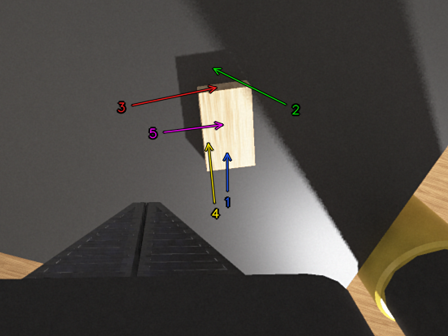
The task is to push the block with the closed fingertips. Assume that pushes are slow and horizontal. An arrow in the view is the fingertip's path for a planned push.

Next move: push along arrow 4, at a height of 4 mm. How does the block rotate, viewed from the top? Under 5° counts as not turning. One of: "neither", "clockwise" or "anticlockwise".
clockwise
